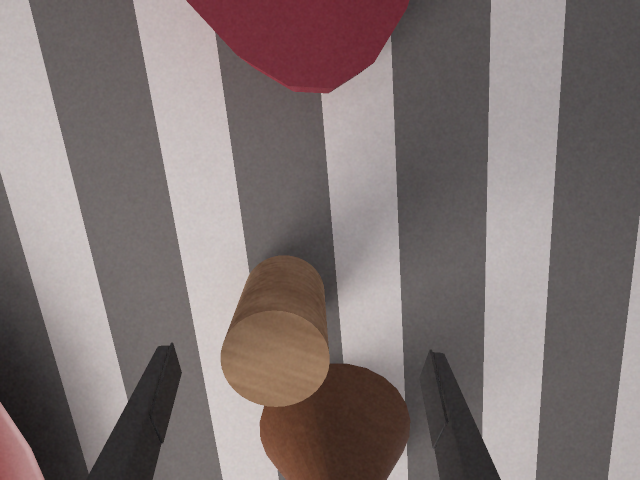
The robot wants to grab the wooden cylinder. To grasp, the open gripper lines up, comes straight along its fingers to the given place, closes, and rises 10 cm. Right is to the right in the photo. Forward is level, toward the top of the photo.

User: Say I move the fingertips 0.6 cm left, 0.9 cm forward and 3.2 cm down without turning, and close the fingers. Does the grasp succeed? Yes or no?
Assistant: Yes
